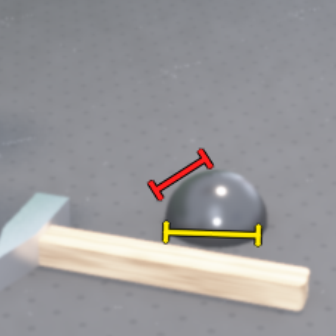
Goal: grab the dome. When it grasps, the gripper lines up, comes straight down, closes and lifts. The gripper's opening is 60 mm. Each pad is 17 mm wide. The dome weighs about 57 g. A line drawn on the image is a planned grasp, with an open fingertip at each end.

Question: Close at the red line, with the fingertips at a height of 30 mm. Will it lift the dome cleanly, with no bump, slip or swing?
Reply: No.
